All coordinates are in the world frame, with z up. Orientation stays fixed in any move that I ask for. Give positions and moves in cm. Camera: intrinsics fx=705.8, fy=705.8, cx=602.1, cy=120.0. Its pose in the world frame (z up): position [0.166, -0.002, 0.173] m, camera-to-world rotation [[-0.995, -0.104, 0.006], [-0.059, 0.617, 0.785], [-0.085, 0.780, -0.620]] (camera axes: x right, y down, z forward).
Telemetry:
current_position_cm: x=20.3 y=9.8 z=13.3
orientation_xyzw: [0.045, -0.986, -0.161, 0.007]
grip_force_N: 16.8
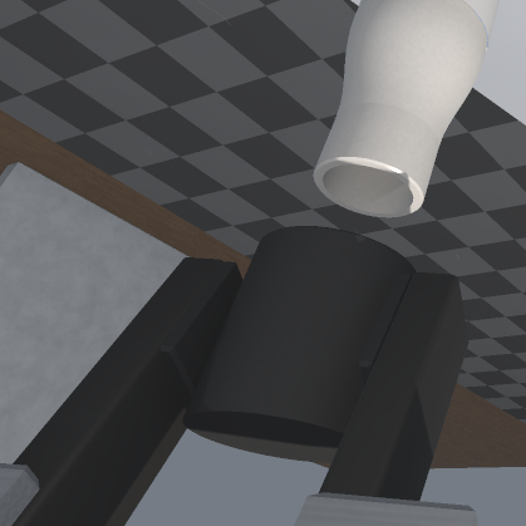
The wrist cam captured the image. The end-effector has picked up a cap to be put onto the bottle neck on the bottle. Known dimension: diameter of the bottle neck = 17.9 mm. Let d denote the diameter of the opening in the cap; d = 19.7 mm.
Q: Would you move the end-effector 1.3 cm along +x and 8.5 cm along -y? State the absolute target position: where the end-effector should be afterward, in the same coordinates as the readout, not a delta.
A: x=21.6 y=1.3 z=13.3
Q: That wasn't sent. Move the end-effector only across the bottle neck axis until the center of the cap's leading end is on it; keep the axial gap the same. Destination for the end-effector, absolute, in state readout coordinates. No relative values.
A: x=20.3 y=9.9 z=13.3
